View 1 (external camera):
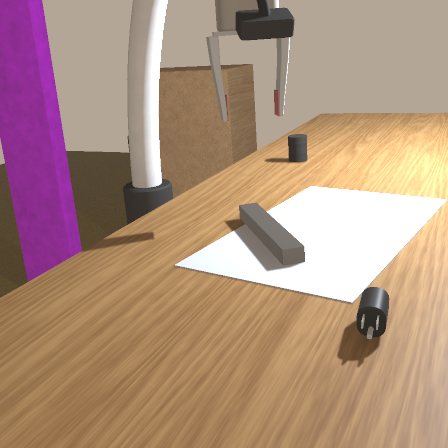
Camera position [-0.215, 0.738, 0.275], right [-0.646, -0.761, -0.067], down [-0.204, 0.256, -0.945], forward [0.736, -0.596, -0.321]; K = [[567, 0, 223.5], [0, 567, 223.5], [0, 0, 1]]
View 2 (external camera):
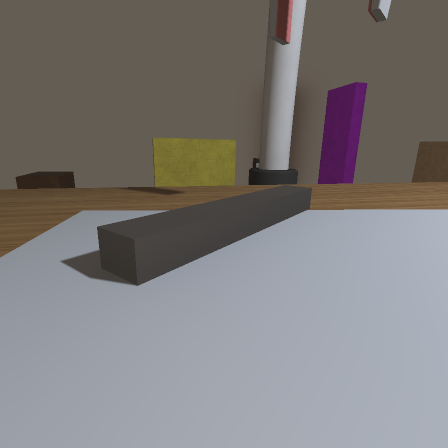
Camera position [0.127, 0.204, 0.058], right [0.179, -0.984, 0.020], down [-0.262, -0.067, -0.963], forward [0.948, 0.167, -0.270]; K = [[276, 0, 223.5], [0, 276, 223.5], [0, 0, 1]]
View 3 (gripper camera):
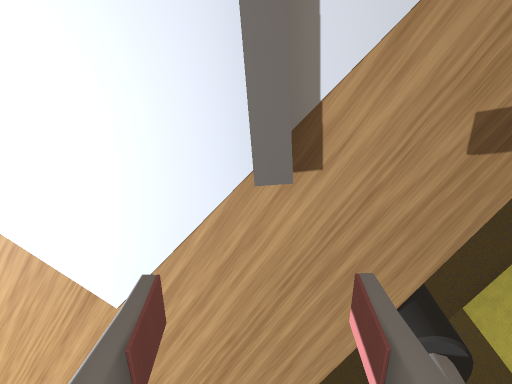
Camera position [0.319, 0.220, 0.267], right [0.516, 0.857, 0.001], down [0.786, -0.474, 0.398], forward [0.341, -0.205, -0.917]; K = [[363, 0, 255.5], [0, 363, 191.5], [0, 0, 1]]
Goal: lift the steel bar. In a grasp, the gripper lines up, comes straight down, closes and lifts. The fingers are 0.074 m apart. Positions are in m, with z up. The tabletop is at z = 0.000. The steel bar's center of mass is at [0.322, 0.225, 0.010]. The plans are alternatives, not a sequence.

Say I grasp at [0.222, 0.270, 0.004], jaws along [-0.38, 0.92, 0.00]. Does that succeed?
No.

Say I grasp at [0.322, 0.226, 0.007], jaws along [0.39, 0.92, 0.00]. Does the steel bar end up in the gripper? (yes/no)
yes
